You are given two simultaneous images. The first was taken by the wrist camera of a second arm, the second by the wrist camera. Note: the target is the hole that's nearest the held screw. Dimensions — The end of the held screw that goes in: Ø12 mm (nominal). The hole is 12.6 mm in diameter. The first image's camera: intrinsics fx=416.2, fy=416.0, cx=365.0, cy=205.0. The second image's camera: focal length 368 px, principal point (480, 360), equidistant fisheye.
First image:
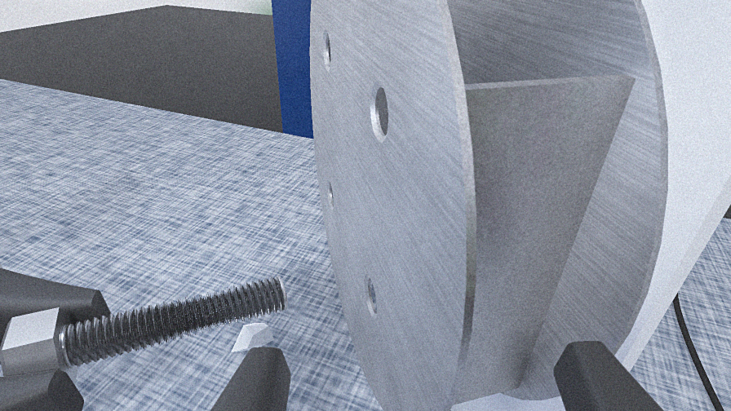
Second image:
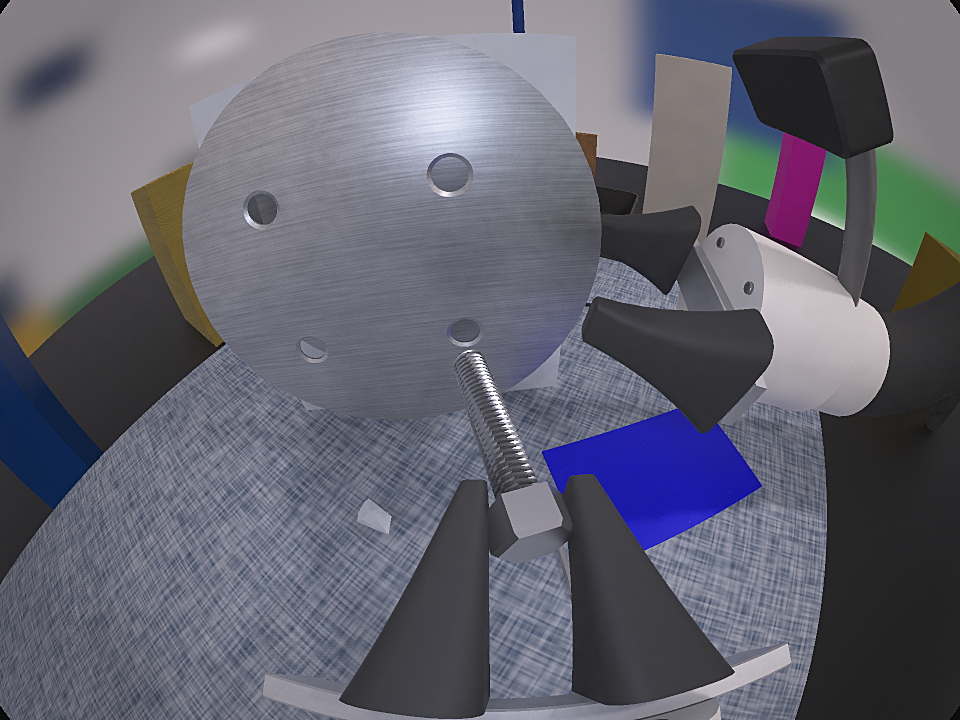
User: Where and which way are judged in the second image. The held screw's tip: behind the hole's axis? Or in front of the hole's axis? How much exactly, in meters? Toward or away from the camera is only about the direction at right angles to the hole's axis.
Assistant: In front, 0.0092 m
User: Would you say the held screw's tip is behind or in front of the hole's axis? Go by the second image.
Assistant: In front
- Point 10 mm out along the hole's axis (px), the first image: (342, 301)
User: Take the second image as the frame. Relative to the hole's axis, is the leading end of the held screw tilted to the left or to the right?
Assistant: Left
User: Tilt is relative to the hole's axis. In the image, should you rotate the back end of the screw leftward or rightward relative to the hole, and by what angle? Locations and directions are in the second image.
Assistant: Leftward, 9°
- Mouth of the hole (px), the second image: (465, 332)
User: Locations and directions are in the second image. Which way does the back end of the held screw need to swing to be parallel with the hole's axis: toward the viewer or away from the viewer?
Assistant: Away
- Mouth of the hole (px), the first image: (370, 296)
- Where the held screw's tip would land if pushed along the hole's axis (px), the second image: (464, 314)
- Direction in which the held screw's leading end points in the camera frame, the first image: [0.91, -0.16, 0.39]
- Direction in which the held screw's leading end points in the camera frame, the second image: [-0.24, -0.60, 0.76]
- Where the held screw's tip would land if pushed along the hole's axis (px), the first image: (371, 277)
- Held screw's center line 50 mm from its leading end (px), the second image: (512, 480)
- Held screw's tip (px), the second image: (469, 362)
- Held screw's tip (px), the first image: (282, 292)
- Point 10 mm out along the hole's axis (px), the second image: (466, 347)
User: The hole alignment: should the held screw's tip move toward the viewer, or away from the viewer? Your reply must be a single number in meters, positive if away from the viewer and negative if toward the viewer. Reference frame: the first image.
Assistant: 0.0067
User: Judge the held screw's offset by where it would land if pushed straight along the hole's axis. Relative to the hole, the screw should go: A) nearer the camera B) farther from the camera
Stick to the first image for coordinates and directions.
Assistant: B
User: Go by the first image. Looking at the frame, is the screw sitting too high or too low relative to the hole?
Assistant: Too high
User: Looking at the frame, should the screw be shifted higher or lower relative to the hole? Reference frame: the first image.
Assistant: Lower
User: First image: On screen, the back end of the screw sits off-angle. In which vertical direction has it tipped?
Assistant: Down
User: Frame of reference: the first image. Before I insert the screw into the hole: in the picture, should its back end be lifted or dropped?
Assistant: Lifted
